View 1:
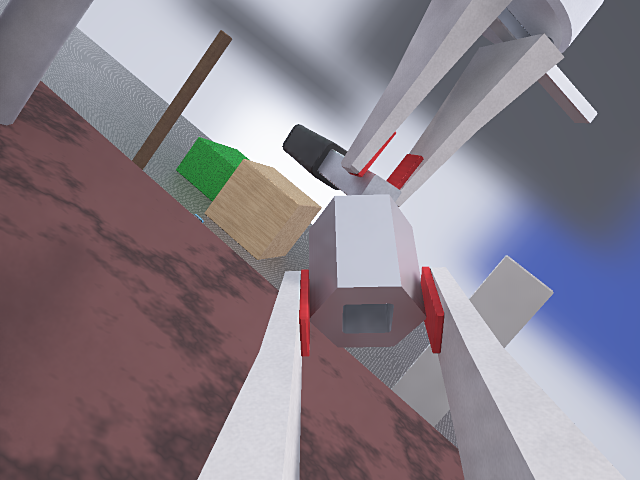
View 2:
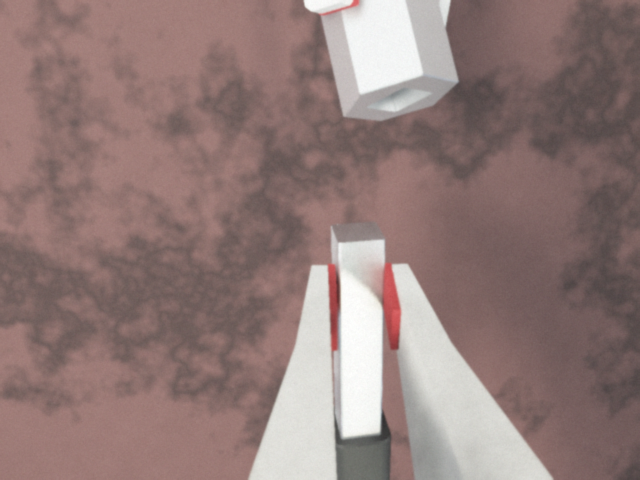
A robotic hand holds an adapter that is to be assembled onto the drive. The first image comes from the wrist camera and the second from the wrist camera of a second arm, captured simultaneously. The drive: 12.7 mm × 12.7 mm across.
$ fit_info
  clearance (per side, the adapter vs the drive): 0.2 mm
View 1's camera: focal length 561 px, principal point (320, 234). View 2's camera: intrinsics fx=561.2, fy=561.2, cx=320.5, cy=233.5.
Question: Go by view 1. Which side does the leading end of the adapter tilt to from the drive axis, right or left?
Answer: Right

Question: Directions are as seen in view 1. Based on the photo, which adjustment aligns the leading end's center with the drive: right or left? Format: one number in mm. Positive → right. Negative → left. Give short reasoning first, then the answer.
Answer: Leading end at (360, 227), drive at (379, 197)
Gap along the axis ≈ 32.5 mm
Pushed straight on, it lands at (334, 202)
Its miss has a component of 44.9 px left
Scale that way ≈ 2.66 px/mm
Offset = 44.9 / 2.66 = 16.9 mm
Answer: 16.9

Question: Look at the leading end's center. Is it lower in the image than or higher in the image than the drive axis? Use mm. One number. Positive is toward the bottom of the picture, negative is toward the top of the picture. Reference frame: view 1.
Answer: 1.1

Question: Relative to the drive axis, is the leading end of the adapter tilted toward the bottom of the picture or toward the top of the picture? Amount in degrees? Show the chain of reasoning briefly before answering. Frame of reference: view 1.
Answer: Leading end at (360, 227)
30 mm back along its center line: (366, 307)
If it were straight, that would be at (394, 259)
The difference has a component of 52.6 px toward the bottom of the picture
At about 3.57 px/mm, that's 52.6 / 3.57 = 14.7 mm
Its back end leans asin(14.7 / 30) = 29° that way, so its leading end points toward the top of the picture
Answer: Up, 29°
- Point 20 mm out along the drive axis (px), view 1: (398, 210)
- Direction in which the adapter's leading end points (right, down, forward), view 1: [-0.01, -0.72, 0.69]
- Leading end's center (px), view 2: (399, 100)
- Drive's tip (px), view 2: (357, 231)
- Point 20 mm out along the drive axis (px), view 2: (357, 159)
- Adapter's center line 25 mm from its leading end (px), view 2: (378, 12)
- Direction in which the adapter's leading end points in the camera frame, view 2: [0.21, 0.97, -0.11]
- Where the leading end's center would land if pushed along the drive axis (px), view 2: (396, 214)

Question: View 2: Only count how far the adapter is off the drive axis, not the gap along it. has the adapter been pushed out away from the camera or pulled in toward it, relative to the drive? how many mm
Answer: pushed out away from the camera, 13.1 mm

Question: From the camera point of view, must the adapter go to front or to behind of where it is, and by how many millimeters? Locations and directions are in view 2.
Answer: To front, 13.1 mm

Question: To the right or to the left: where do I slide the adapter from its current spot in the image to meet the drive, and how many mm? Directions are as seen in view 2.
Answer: To the left, 10.7 mm
